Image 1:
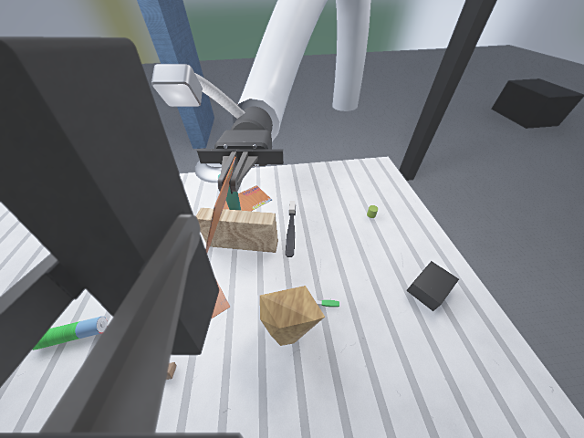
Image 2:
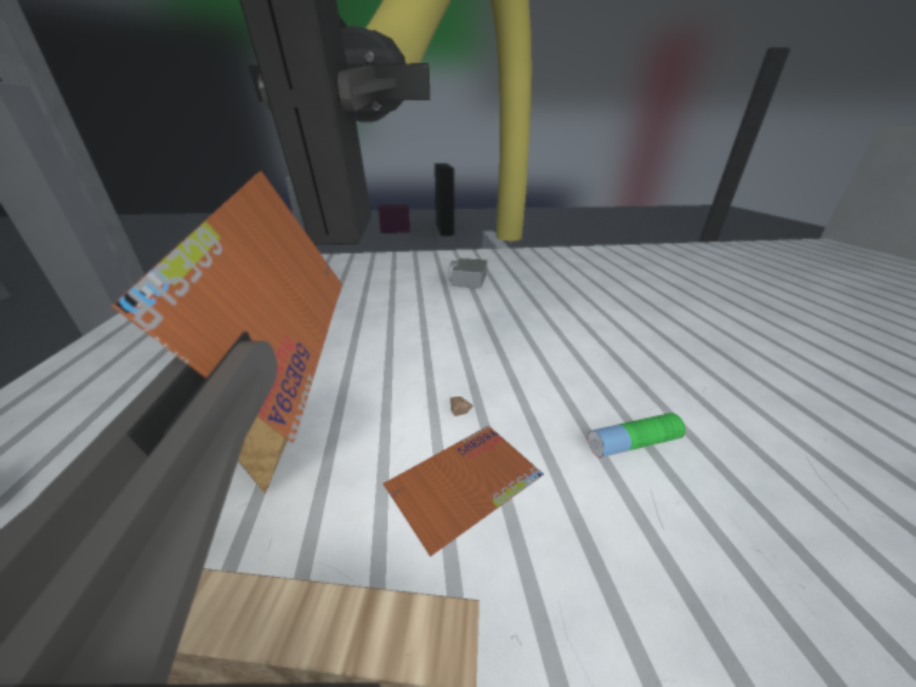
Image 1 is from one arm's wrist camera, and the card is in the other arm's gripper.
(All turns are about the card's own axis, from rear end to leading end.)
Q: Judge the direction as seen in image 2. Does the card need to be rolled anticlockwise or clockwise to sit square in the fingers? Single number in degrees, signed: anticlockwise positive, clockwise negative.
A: -20.2
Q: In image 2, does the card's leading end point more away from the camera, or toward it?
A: Away
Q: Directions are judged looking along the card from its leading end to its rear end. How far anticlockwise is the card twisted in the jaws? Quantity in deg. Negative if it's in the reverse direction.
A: -20.2
